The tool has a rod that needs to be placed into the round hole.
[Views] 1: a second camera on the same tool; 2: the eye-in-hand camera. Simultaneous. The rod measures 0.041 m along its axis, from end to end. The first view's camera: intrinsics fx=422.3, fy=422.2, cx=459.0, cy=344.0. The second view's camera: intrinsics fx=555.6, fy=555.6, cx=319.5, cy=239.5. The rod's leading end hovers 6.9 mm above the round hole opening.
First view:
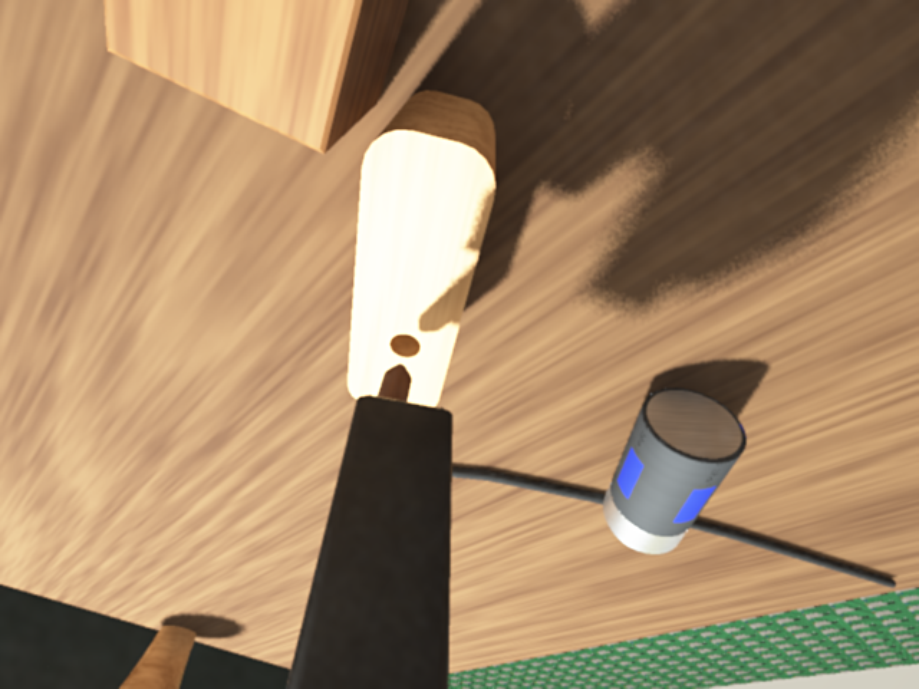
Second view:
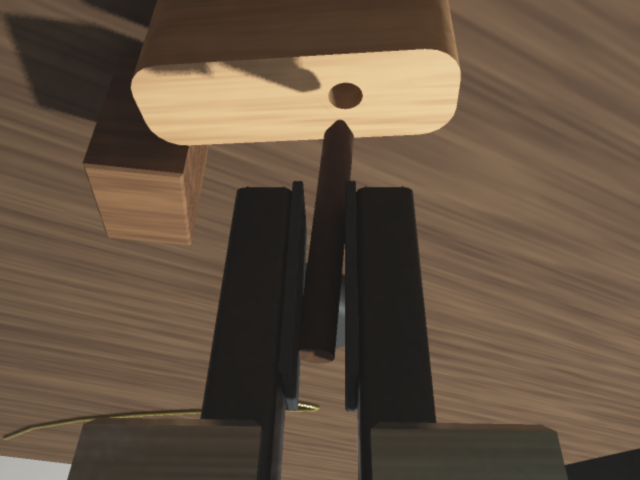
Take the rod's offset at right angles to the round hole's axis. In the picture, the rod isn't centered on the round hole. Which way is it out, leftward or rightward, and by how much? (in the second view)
Leftward, 0.9 mm

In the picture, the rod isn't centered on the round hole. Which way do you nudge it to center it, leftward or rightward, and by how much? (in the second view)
Rightward, 0.9 mm

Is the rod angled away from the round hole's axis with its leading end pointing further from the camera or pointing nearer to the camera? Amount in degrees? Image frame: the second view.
nearer, 0.5°

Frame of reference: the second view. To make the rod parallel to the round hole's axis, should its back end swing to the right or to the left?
right

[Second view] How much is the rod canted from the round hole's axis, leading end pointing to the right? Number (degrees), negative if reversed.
4.2

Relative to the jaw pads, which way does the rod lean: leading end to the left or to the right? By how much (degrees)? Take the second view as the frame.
right, 4.2°

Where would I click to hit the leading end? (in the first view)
(400, 367)

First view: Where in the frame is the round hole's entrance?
(405, 346)

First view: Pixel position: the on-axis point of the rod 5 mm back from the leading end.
(395, 386)

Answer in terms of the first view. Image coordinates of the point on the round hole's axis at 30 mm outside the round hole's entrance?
(369, 487)

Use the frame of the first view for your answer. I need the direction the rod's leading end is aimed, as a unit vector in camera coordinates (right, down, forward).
[0.05, -0.58, 0.81]

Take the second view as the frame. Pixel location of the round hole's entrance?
(345, 96)

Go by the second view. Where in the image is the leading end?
(340, 123)

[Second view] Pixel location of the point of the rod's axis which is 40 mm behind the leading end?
(316, 346)

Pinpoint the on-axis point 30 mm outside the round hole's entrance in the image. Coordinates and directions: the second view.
(345, 238)

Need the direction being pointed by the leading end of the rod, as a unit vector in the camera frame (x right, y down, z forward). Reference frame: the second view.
[0.10, -0.83, 0.54]

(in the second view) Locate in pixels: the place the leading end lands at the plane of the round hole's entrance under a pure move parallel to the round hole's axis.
(340, 95)

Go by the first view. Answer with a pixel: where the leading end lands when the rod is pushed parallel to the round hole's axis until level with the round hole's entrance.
(406, 342)
